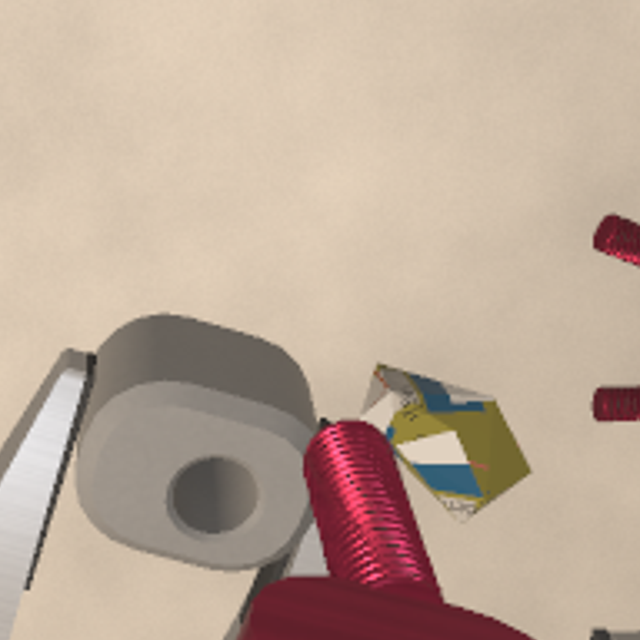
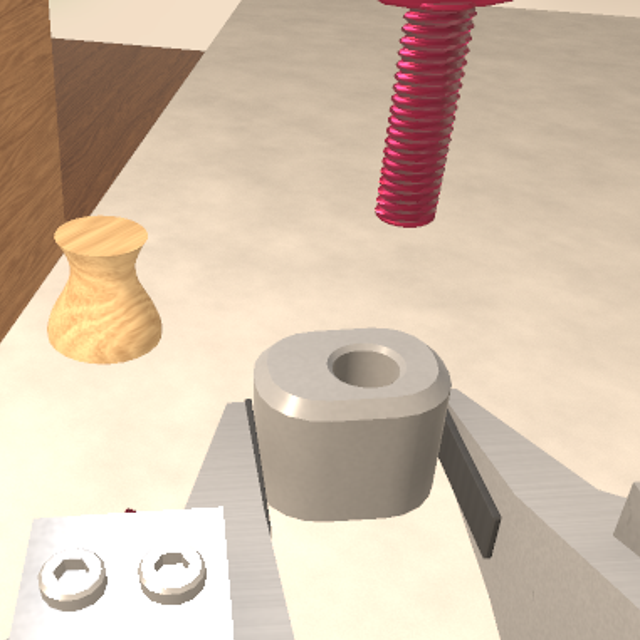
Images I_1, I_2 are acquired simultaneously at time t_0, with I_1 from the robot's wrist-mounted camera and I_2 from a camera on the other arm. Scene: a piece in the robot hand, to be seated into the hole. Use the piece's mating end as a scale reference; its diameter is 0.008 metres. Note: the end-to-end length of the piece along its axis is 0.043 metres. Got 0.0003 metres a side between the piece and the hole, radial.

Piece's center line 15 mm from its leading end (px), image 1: [372, 547]
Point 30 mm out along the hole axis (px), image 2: [390, 127]
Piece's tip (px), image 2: [404, 215]
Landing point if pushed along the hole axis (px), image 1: [330, 393]
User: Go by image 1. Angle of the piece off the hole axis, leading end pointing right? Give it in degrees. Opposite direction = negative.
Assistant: -1
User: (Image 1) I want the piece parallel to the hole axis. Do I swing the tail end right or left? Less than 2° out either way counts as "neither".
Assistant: neither
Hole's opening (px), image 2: [366, 364]
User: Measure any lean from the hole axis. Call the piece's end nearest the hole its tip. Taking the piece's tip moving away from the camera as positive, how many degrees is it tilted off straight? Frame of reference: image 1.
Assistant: -2°
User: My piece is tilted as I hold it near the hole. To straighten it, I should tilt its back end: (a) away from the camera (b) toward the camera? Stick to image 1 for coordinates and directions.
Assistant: b
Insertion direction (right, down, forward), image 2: [0.06, 0.78, 0.62]
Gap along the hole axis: 13.7 mm
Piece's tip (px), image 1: [346, 457]
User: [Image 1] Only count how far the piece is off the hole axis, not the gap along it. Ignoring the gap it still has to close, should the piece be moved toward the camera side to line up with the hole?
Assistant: No
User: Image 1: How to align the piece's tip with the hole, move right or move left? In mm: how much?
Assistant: 12.6 mm left
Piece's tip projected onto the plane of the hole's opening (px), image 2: [393, 305]
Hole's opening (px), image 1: [215, 499]
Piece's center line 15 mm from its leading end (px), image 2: [425, 97]
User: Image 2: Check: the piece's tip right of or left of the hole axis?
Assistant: Right
